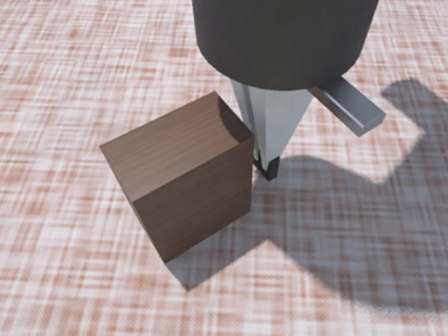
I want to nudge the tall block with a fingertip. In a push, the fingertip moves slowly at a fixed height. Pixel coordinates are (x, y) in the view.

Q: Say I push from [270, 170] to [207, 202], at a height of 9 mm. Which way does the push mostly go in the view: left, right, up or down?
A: left

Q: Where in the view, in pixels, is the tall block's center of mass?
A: [187, 184]

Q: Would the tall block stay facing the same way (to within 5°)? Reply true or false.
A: true
